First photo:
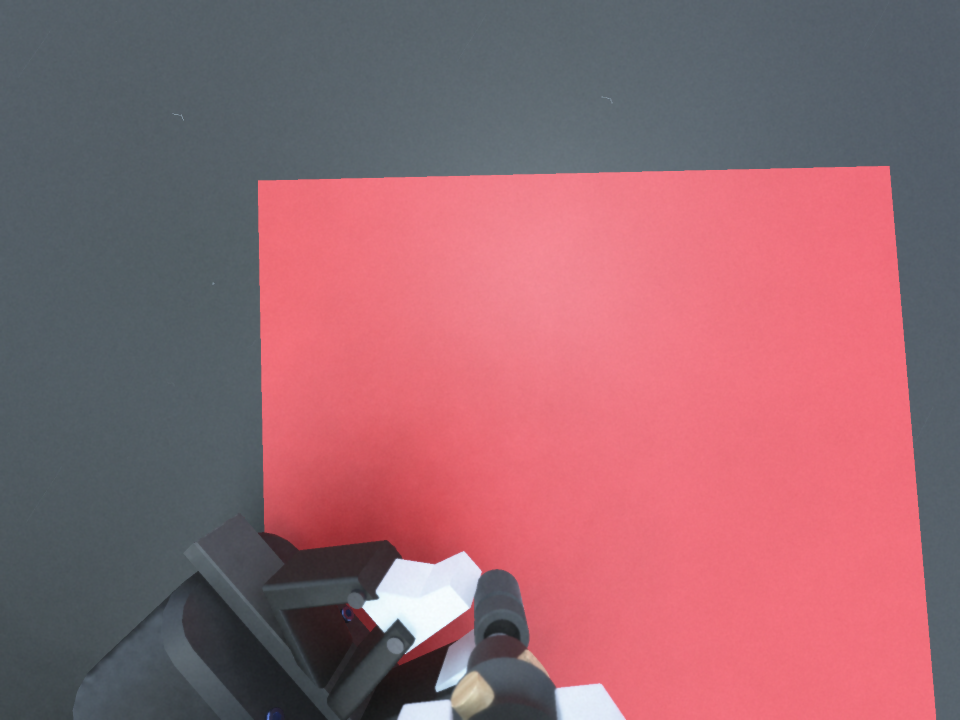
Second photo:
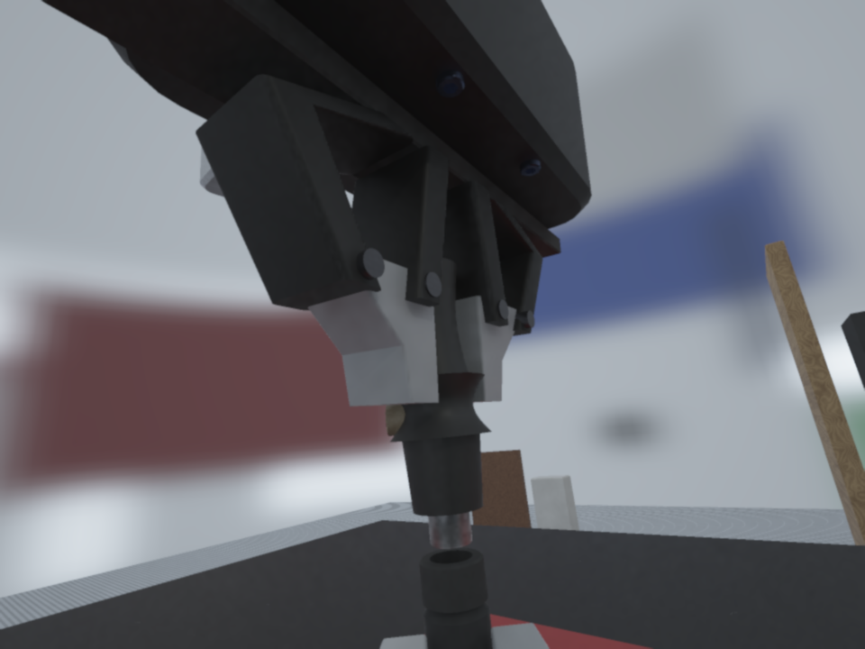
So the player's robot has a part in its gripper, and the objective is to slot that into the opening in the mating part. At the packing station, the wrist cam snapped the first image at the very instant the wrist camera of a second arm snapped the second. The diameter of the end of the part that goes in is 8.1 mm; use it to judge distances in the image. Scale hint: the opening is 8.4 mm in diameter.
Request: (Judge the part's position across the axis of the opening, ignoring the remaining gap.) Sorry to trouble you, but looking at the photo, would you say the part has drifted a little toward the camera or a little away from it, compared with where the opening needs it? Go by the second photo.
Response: toward

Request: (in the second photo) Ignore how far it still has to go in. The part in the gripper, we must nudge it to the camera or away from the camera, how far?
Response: Away from the camera, 1.5 mm.

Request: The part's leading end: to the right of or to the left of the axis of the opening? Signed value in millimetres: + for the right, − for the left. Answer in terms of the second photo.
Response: 0.4
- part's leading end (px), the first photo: (498, 651)
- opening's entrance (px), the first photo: (502, 638)
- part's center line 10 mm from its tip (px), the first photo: (501, 681)
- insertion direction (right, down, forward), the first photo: [-0.01, 0.04, 1.00]
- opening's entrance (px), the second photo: (451, 556)
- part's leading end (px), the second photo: (451, 542)
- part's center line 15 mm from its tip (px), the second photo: (443, 461)
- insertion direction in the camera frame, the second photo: [0.10, 0.97, -0.24]
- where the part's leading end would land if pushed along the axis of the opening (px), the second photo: (453, 558)
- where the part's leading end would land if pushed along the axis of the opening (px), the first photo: (498, 643)

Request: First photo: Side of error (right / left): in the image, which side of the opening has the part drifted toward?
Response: Left

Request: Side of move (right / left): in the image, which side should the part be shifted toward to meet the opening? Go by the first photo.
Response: Right
